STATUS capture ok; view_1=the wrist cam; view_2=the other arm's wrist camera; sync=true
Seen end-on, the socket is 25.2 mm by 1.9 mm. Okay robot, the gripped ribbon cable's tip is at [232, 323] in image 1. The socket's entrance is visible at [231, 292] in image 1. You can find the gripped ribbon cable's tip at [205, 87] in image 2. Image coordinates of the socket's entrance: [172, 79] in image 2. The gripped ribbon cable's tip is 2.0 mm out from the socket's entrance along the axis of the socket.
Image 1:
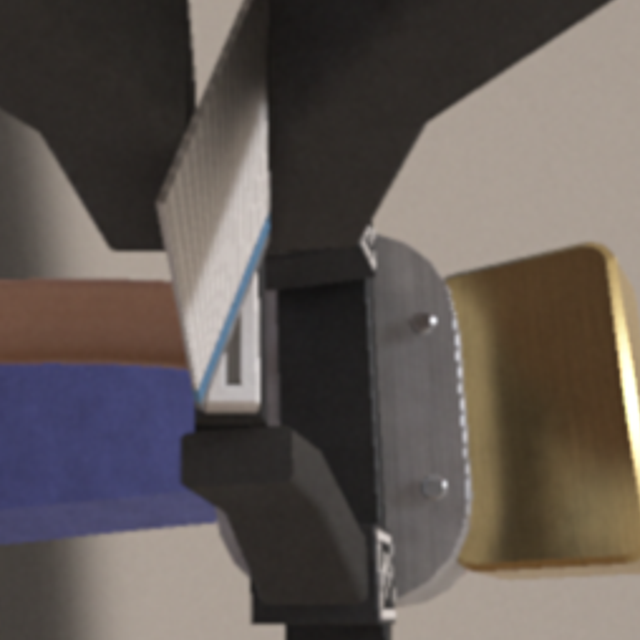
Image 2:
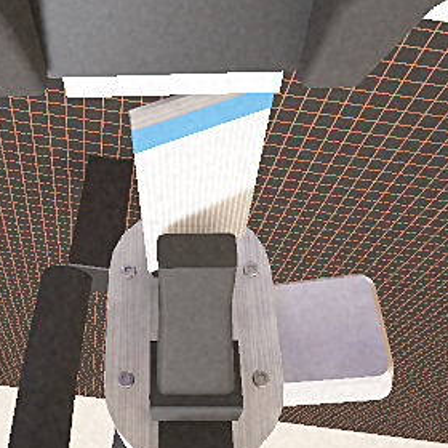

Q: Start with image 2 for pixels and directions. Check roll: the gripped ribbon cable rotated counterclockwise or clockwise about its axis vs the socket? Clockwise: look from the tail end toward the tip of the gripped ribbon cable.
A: clockwise
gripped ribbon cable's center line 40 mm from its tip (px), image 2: [198, 215]
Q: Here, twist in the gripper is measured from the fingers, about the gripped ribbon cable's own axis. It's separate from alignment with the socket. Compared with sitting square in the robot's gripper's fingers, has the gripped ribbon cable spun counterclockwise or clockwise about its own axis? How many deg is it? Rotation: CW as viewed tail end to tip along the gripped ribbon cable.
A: clockwise, 21°
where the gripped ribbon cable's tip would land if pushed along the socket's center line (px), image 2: [206, 78]
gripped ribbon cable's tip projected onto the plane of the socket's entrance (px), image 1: [231, 328]
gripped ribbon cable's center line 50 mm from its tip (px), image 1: [228, 115]
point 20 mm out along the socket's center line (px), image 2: [173, 161]
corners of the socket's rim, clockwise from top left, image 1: [223, 205], [237, 205], [240, 384], [225, 384]
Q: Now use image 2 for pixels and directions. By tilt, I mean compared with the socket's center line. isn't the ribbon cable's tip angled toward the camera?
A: yes
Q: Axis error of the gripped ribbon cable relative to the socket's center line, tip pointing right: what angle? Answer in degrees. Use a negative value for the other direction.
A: 0
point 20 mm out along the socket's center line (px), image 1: [239, 230]
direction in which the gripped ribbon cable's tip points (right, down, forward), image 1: [0.04, 0.25, 0.97]
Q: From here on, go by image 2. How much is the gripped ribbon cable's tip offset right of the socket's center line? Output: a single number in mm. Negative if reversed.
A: +5.0
